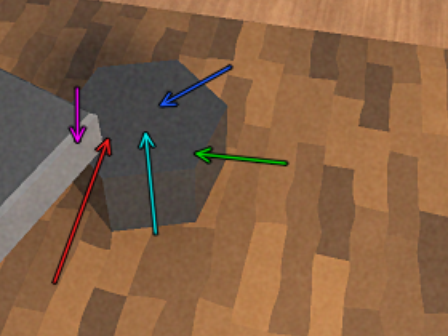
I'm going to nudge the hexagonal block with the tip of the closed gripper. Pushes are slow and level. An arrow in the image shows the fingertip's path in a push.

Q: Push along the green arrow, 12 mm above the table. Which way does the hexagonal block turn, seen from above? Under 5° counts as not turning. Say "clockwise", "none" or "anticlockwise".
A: none
